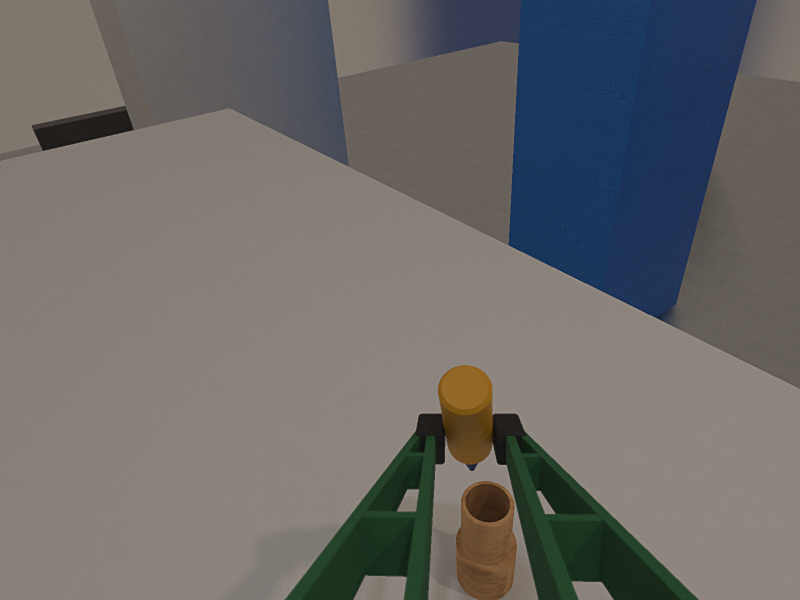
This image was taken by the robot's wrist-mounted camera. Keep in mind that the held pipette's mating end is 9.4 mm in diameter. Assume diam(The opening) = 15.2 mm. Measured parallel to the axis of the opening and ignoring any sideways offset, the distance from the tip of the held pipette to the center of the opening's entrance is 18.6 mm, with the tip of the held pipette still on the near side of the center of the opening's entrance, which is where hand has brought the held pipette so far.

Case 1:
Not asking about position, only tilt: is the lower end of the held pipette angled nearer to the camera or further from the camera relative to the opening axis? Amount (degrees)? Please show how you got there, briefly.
If it were straight, the held pipette would be seen about 38° from end-on
It's seen about 18° from end-on
Its back end leans 38 - 18 = 20° nearer to the camera, so its lower end points further from the camera
Answer: 20° further
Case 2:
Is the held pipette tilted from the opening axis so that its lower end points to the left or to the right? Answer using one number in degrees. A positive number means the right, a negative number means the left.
1
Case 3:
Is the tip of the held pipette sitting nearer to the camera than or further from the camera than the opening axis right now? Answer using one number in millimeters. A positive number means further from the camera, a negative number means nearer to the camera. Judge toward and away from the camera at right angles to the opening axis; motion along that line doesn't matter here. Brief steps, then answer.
Lower end at (472, 468), opening at (487, 502)
Gap along the axis ≈ 18.6 mm
Pushed straight in, it lands at (471, 503)
Its miss has a component of 2.4 px nearer to the camera
Scale that way ≈ 2.53 px/mm
Offset = 2.4 / 2.53 = 0.9 mm
Answer: -0.9
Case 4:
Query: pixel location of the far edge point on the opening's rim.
(487, 483)
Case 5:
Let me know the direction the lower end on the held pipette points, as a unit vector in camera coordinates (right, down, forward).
[0.14, 0.57, 0.81]
